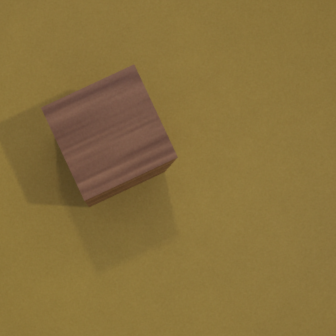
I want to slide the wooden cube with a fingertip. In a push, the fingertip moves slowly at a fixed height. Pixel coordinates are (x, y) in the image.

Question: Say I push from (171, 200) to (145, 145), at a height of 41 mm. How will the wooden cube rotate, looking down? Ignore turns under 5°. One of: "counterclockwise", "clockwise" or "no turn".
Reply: counterclockwise

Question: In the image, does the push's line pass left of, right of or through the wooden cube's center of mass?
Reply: Right of it

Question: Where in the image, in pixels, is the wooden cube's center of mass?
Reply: (109, 143)
